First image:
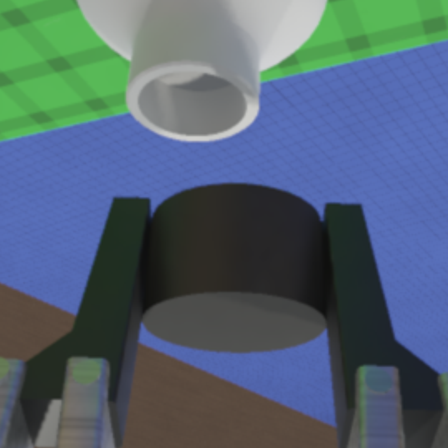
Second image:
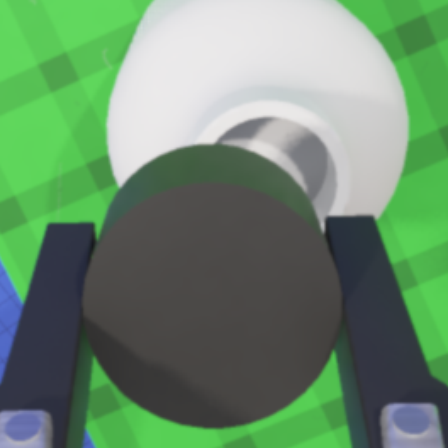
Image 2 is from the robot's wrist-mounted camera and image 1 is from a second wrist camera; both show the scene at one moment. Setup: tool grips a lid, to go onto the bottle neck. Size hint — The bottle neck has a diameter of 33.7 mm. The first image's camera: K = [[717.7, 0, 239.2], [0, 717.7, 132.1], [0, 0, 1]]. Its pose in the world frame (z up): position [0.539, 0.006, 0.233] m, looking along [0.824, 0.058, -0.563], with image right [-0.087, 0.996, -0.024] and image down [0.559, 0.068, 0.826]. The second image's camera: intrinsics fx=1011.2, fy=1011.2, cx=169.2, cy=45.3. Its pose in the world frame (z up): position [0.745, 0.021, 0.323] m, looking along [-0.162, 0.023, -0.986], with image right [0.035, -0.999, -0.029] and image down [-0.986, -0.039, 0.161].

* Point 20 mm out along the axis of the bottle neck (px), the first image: [187, 173]

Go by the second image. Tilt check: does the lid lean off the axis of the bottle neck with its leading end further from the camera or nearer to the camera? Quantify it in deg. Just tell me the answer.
Further, 0.7°
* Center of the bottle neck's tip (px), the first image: [192, 105]
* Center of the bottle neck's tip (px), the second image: [268, 183]
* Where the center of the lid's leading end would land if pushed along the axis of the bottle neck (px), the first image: [240, 103]
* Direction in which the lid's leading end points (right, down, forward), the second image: [0.03, -0.15, 0.99]
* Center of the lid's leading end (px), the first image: [236, 223]
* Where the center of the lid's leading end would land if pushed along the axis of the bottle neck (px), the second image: [208, 191]
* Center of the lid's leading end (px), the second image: [210, 252]
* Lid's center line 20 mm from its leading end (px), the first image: [234, 309]
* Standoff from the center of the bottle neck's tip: 34 mm
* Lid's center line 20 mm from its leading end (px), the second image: [211, 298]

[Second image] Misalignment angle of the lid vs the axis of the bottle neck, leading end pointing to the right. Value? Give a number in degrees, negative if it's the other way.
+0.2

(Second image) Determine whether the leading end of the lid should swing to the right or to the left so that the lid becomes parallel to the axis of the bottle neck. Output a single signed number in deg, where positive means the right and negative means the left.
-0.2
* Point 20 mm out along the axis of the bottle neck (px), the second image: [275, 215]
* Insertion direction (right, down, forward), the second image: [0.03, -0.16, 0.99]

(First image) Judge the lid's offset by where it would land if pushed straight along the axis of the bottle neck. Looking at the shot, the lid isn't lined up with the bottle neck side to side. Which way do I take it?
Left

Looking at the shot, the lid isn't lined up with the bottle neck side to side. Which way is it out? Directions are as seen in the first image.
Right
